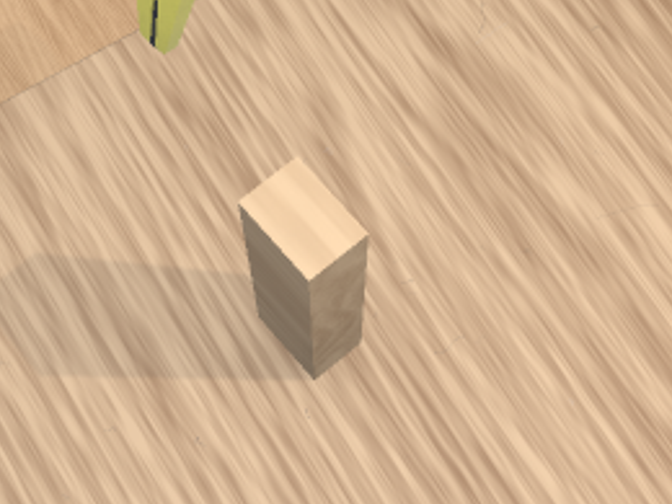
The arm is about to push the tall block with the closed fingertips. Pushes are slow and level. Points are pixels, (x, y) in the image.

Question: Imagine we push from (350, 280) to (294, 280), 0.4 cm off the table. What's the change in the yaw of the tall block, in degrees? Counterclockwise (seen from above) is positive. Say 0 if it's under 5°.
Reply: 16

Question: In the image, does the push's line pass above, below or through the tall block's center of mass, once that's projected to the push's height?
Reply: Above it

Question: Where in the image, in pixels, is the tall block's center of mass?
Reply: (306, 280)
